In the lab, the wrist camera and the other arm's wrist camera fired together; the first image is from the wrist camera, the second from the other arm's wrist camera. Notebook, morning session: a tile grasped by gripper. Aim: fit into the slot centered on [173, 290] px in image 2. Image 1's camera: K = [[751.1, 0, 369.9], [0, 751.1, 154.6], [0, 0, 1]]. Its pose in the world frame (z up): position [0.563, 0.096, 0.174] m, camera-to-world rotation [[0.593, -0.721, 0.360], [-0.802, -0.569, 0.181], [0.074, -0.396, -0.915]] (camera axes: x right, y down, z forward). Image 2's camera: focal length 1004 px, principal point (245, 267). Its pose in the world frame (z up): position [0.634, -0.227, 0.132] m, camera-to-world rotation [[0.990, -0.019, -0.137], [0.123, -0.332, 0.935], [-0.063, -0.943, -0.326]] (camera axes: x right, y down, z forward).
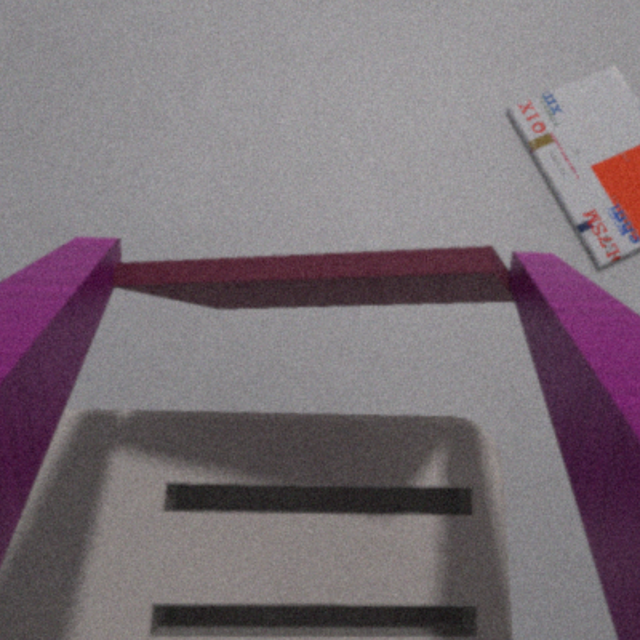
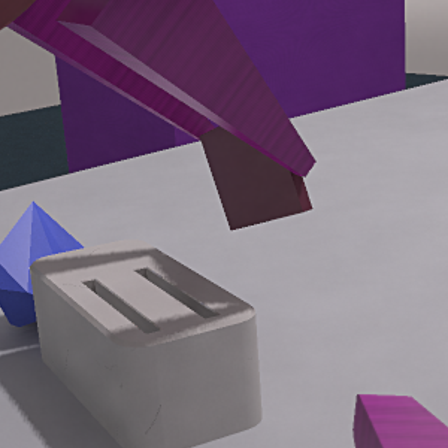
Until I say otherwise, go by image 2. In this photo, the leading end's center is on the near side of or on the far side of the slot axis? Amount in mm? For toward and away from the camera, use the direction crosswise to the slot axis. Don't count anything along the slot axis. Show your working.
Leading end at (268, 220), slot at (173, 290)
Gap along the axis ≈ 19.5 mm
Pushed straight in, it lands at (271, 273)
Its miss has a component of 9.9 px to the far side
Scale that way ≈ 0.96 px/mm
Offset = 9.9 / 0.96 = 10.3 mm
=> far side, 10.3 mm
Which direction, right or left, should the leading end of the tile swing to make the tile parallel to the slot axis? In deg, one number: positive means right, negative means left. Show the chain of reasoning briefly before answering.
Leading end at (268, 220)
20 mm back along its center line: (250, 166)
If it were straight, that would be at (265, 165)
The difference has a component of 14.1 px left
At about 2.89 px/mm, that's 14.1 / 2.89 = 4.9 mm
Its back end leans asin(4.9 / 20) = 14° that way, so its leading end points right
=> -14
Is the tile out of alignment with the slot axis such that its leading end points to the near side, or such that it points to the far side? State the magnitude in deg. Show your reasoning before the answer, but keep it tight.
If it were straight, the tile would be seen about 74° from end-on
It's seen about 88° from end-on
Its back end leans 88 - 74 = 14° to the far side, so its leading end points to the near side
=> near side, 14°
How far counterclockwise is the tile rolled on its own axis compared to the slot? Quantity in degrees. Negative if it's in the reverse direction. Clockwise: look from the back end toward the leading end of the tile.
0
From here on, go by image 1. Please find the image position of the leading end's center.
(360, 296)
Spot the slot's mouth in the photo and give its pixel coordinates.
(320, 500)
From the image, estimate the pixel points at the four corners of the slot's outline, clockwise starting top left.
(166, 484), (471, 488), (472, 515), (163, 512)
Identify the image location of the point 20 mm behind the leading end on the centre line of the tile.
(327, 282)
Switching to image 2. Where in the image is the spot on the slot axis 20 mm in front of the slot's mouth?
(168, 235)
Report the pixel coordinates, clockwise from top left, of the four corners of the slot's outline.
(133, 269), (145, 266), (219, 314), (205, 318)
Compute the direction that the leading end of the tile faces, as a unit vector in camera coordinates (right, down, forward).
[0.31, 0.95, 0.07]
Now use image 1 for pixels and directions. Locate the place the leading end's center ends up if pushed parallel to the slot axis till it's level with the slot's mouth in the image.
(355, 316)
